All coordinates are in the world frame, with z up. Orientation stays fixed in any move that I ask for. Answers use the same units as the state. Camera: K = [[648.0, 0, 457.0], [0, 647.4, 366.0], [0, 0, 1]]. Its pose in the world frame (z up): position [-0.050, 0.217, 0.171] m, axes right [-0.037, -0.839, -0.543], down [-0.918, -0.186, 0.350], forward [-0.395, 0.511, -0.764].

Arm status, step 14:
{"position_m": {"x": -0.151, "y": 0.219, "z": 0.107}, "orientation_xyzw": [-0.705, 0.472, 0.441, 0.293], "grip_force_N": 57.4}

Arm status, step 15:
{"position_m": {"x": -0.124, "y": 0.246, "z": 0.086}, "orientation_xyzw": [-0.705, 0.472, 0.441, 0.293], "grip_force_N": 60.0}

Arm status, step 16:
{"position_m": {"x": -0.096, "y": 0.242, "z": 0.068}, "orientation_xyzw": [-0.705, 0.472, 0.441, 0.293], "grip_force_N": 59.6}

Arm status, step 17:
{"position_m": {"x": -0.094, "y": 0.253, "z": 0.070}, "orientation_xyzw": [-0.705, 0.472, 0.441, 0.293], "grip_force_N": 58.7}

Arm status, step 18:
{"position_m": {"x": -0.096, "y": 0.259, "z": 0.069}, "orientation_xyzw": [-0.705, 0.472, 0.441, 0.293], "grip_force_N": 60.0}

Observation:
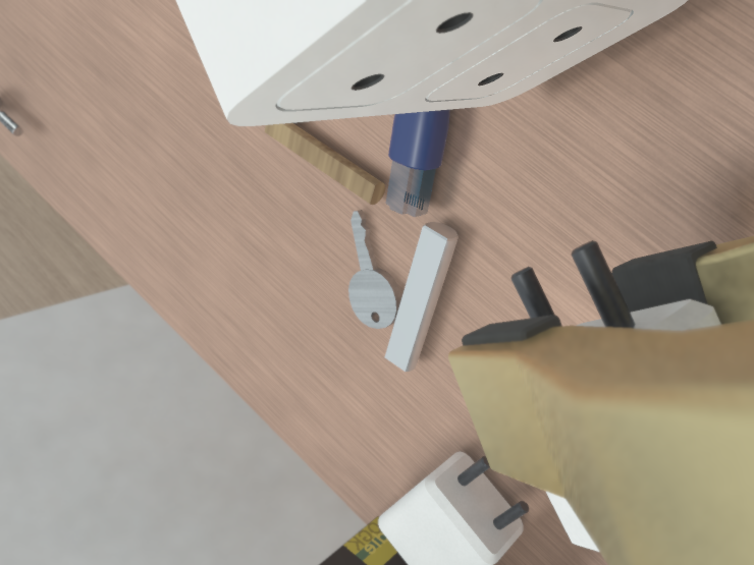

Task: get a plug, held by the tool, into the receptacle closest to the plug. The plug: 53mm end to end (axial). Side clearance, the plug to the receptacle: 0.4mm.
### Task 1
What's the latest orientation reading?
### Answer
[-0.705, 0.472, 0.441, 0.293]
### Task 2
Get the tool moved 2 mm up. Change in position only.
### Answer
{"x": 0.000, "y": 0.000, "z": 0.002}
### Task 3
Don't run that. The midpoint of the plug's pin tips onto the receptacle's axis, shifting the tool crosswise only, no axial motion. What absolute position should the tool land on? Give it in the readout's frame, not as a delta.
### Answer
{"x": -0.099, "y": 0.266, "z": 0.076}
